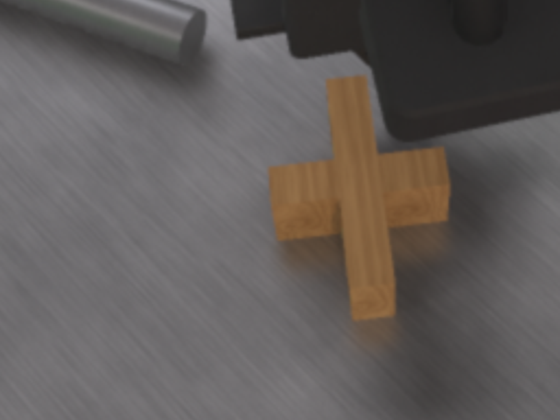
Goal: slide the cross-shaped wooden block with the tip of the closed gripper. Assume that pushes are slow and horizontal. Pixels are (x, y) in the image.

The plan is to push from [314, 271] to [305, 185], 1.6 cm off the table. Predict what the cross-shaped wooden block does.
It slides, and turns clockwise by about 20° (seen from above).

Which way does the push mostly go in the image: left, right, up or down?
up
